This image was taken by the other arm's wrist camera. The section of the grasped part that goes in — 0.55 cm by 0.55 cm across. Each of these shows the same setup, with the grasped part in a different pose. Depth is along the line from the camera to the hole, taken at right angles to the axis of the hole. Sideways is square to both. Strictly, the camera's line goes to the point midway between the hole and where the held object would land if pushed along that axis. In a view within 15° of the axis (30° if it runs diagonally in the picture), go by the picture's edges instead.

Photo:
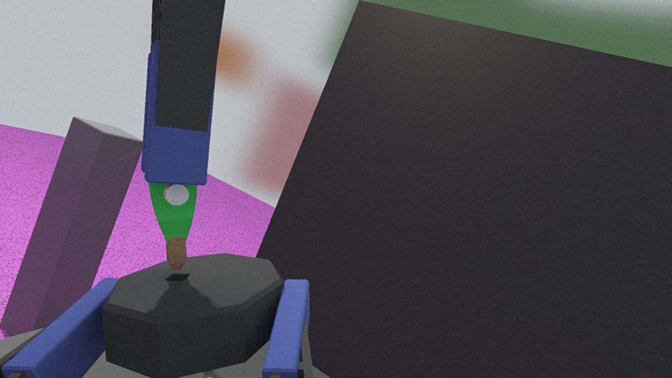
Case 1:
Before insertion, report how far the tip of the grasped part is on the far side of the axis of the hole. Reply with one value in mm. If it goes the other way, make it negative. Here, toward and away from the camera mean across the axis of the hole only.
+1.9
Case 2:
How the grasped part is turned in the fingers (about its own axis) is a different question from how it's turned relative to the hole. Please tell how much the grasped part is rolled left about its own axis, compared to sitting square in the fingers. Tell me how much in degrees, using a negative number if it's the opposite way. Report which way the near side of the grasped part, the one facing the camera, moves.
0
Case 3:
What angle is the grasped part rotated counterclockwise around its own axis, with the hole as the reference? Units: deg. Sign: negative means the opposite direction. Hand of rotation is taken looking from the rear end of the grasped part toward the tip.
+32

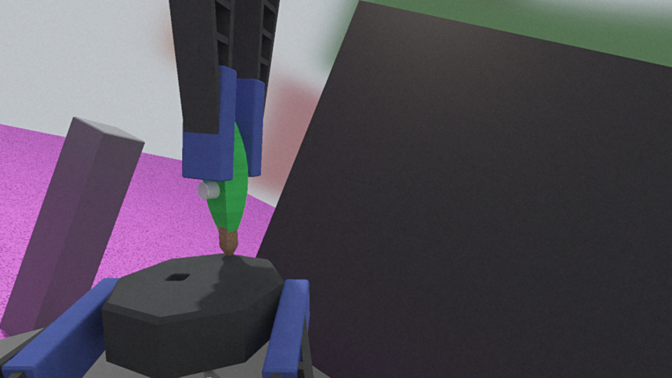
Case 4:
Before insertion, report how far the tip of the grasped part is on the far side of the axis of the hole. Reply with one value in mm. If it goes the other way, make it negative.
+16.8

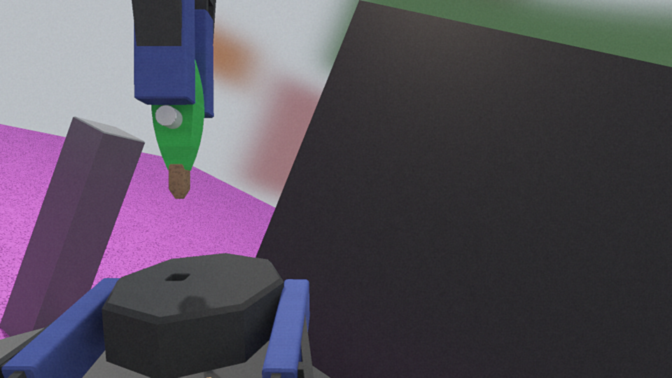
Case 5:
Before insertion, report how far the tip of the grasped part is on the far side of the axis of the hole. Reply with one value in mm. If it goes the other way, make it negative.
+7.2
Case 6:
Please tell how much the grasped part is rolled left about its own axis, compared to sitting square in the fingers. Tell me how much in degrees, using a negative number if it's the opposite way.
0
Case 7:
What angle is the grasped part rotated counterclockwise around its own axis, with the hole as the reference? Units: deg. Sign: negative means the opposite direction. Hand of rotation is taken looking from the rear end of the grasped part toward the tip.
+2

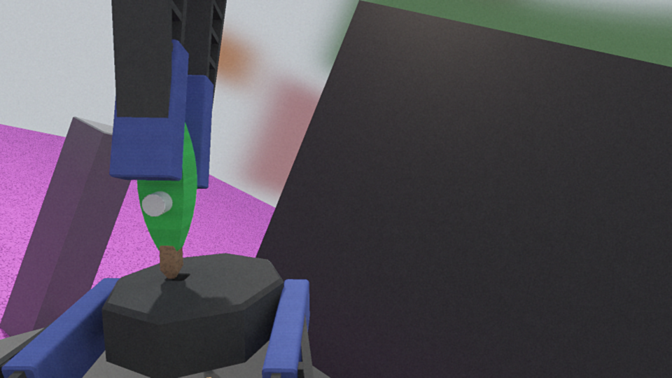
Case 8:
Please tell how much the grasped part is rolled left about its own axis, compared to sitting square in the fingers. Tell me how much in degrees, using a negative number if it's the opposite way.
-1
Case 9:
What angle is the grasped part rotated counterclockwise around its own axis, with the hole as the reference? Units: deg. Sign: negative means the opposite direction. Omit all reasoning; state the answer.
+2

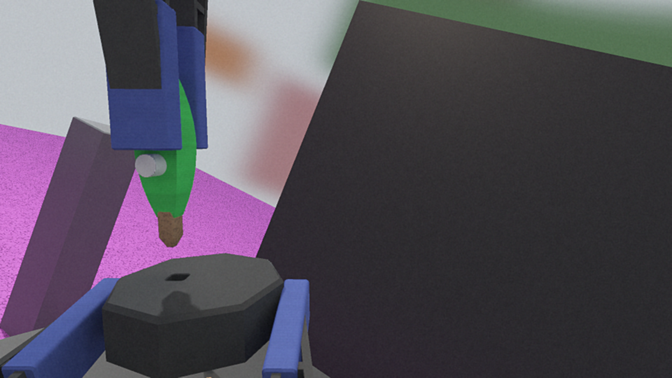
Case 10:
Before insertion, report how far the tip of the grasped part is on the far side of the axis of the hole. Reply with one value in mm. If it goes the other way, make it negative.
-1.3
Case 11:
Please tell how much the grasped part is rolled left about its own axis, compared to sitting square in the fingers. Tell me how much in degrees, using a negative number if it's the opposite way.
+8
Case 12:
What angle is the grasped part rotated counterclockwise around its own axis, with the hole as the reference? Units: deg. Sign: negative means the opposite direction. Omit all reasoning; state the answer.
-8

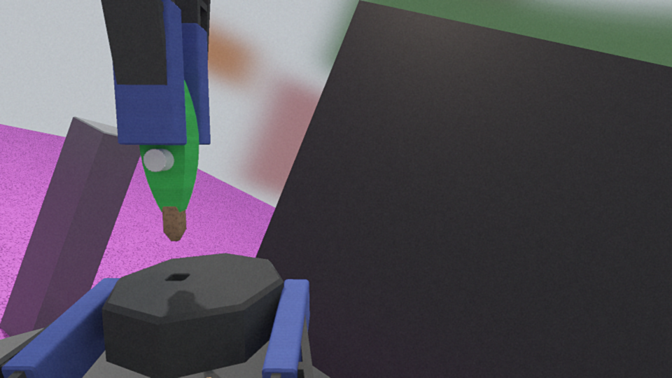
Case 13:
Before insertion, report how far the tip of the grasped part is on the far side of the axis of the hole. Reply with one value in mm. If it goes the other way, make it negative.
0.0
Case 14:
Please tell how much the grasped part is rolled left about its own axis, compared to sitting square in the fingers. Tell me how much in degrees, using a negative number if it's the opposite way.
0
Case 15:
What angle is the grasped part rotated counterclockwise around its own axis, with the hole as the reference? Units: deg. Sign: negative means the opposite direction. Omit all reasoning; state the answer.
0

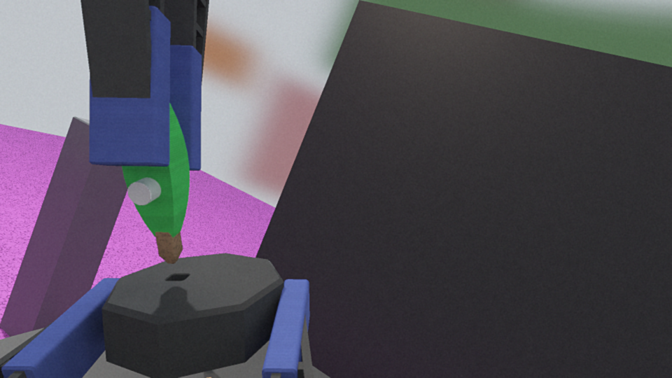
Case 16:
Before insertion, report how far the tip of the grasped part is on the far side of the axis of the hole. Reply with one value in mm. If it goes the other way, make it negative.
-2.3
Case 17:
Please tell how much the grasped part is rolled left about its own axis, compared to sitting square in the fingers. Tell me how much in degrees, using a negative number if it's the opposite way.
+6
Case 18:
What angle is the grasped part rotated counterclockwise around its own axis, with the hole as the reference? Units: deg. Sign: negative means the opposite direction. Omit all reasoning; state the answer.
-3

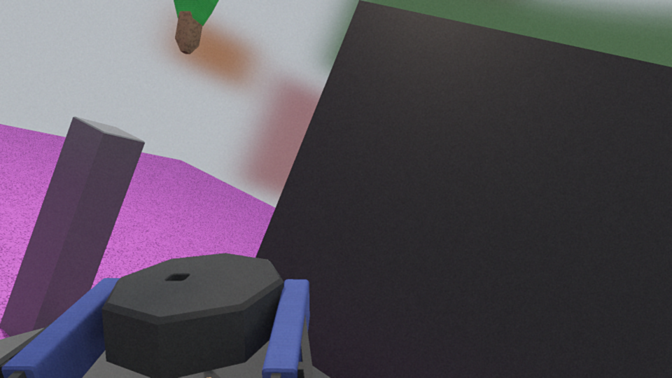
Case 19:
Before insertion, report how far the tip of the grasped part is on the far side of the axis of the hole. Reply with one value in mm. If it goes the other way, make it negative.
+3.0
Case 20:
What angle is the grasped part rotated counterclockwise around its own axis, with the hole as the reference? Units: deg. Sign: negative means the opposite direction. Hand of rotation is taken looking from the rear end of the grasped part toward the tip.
-17
